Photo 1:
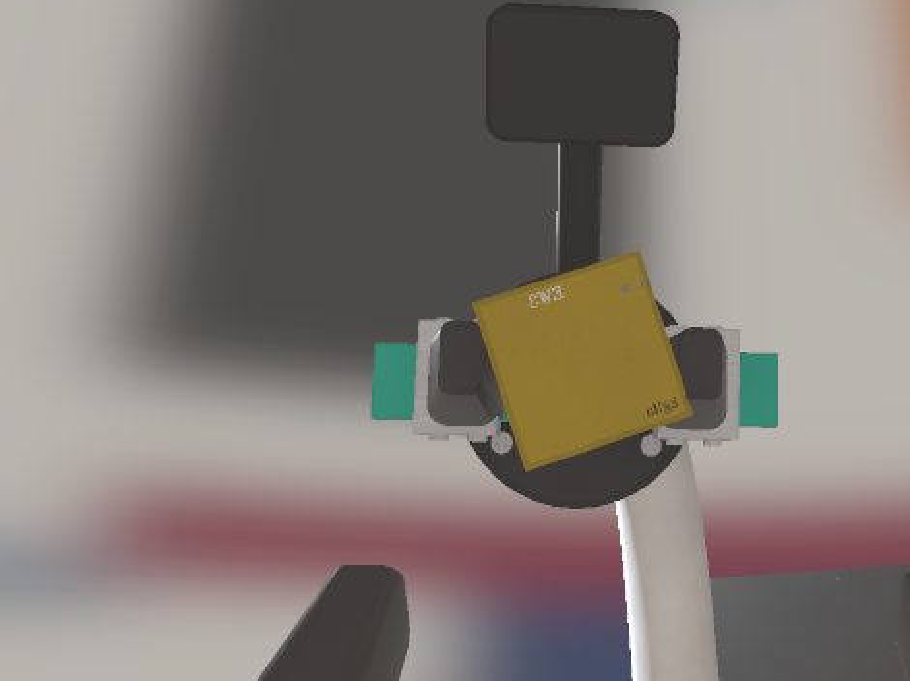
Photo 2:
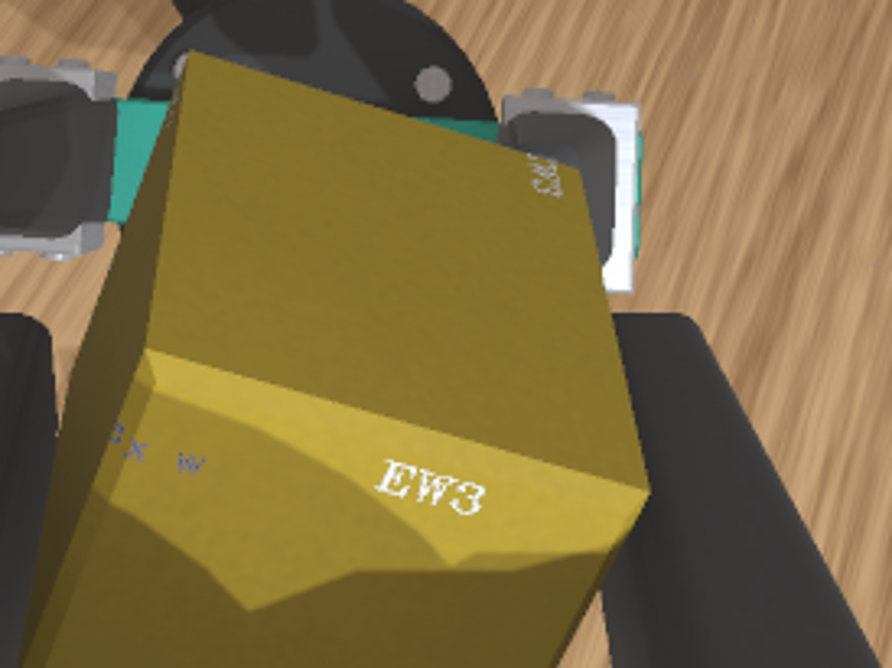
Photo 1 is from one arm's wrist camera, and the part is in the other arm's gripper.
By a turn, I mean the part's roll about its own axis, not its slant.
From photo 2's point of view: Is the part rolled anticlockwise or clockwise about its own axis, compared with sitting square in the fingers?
Clockwise

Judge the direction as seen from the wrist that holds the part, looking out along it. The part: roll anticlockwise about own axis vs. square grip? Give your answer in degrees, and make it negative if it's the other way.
-20

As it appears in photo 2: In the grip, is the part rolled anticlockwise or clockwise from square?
Clockwise

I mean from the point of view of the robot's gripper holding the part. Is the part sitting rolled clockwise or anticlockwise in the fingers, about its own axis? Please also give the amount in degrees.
Clockwise, 20 degrees
